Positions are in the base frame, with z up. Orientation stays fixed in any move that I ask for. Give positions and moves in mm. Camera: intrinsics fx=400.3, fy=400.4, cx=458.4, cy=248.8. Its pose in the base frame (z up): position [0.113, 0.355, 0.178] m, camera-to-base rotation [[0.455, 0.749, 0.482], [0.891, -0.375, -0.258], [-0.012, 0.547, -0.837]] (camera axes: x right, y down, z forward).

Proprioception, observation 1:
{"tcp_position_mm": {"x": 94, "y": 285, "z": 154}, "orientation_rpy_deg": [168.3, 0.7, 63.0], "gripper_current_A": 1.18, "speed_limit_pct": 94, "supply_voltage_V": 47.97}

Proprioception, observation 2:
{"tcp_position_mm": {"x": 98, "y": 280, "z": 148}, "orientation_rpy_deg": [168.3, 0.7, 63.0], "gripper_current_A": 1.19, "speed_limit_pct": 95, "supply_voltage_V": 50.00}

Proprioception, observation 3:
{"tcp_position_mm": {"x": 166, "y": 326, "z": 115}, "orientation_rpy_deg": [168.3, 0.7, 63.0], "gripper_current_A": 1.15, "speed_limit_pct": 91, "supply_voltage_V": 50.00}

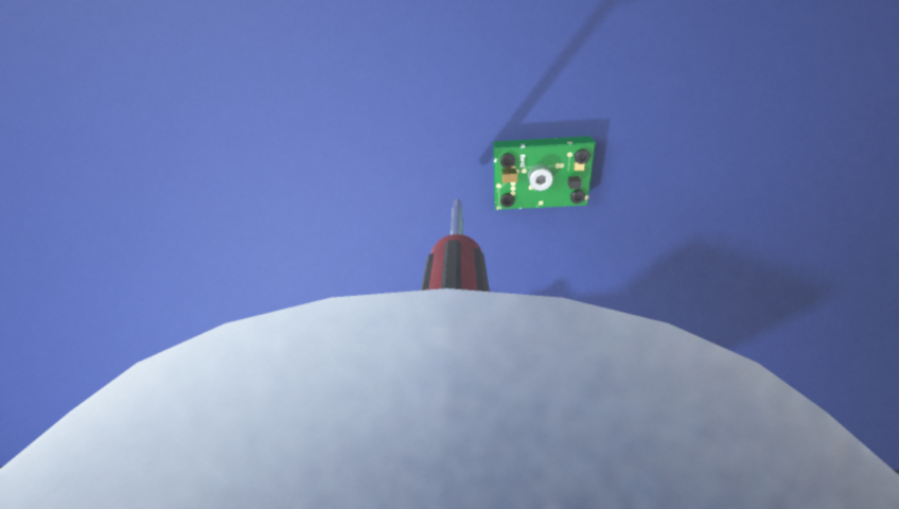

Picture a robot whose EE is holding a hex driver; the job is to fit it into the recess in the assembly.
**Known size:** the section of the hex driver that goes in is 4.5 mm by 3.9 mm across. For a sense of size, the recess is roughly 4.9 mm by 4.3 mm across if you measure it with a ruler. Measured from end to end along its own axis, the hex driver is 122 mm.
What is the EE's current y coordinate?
326 mm
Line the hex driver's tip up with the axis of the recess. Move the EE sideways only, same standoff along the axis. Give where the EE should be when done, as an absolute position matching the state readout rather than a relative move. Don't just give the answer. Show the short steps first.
Now at {"x": 166, "y": 326, "z": 115}
Move by {"x": 7, "y": 37, "z": 0}
x: 166 + 7 = 173
y: 326 + 37 = 363
z: 115 + 0 = 115
So: {"x": 173, "y": 363, "z": 115}
